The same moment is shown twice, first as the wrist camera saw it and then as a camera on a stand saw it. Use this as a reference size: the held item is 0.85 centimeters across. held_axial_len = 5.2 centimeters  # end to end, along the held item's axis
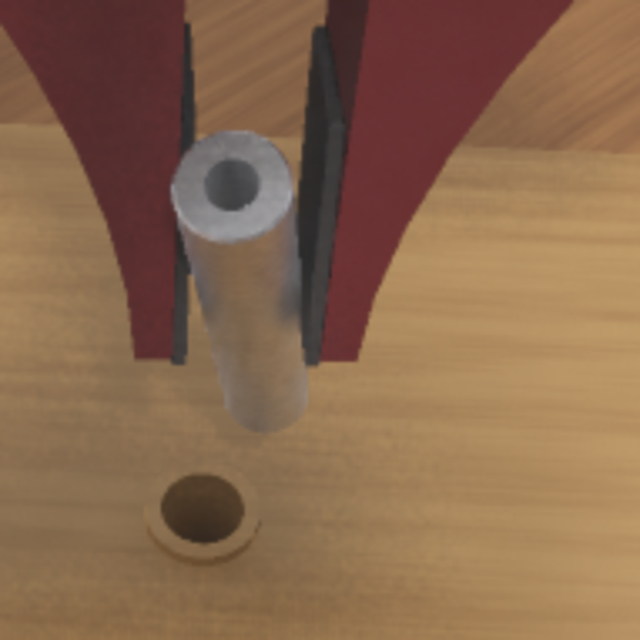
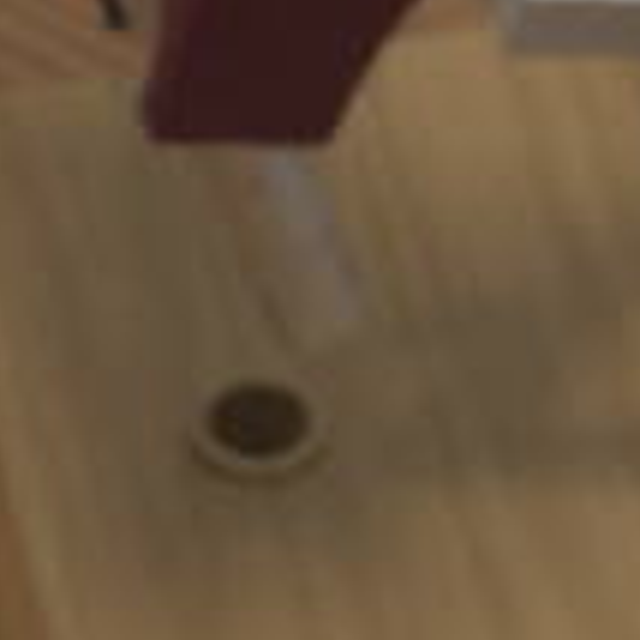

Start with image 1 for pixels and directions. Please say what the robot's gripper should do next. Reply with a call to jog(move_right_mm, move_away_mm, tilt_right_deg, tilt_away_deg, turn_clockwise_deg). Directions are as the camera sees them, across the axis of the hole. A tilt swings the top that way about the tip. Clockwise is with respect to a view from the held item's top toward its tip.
jog(-5.3, -3.7, 5, 21, 0)
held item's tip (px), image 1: [266, 392]
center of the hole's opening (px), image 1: [202, 508]
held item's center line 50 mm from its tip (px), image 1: [233, 195]
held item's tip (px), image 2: [319, 313]
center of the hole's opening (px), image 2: [257, 420]
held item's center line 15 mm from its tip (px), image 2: [259, 179]
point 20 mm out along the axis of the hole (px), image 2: [267, 243]
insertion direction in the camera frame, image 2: [0.03, 0.59, 0.81]
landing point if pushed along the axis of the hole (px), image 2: [310, 461]
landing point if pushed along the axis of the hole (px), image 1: [254, 484]
